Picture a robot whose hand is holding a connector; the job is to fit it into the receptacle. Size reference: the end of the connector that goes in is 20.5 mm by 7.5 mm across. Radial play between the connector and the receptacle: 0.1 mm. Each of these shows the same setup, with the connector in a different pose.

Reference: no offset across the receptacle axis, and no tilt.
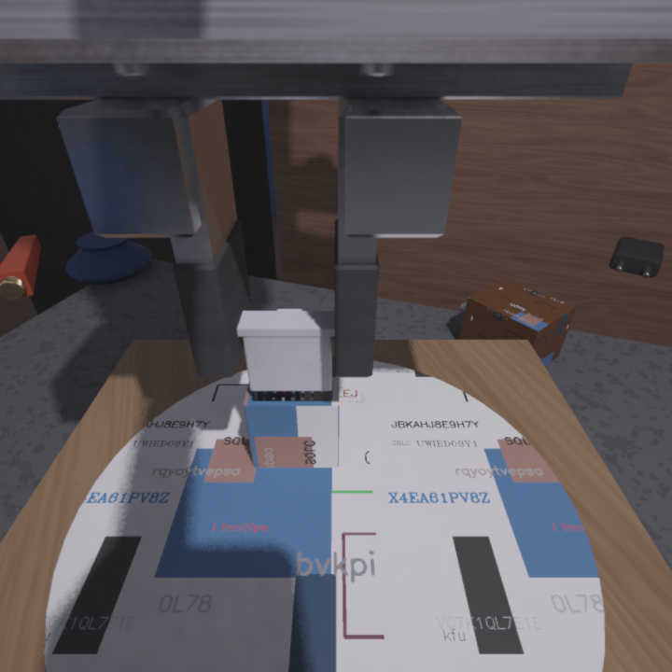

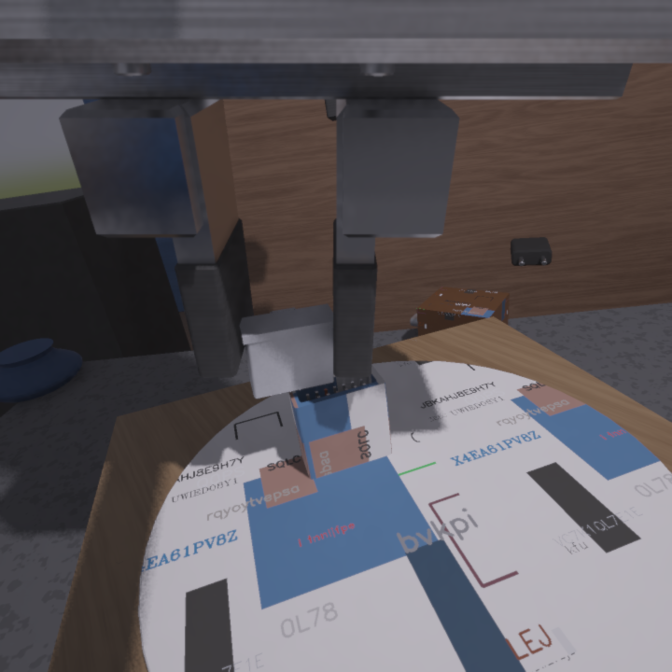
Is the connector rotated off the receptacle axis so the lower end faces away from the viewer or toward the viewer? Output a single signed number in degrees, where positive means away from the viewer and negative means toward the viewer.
9
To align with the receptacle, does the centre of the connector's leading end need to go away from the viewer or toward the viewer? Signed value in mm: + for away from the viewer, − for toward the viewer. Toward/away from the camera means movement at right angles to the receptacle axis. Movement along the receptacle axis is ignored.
0.0
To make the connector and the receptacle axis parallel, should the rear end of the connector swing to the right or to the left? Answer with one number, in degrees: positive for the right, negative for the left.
-6
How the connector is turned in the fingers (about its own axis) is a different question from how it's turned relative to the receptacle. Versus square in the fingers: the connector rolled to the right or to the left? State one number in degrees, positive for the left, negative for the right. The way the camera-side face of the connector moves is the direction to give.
-18
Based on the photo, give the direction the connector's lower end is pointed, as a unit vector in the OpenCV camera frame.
[0.00, 0.82, 0.57]

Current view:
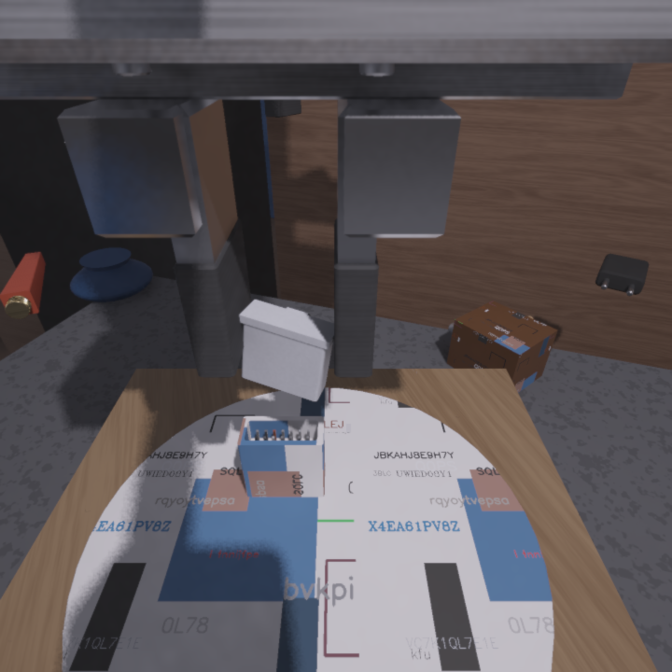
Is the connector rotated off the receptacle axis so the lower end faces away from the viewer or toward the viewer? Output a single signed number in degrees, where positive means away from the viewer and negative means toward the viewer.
2
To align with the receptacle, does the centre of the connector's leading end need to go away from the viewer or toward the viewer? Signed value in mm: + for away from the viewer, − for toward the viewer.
3.3
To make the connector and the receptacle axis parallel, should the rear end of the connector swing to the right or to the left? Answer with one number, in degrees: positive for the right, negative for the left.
-8
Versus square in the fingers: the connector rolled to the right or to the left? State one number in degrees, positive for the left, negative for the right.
18
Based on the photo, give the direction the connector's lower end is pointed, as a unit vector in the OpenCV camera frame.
[-0.15, 0.81, 0.57]
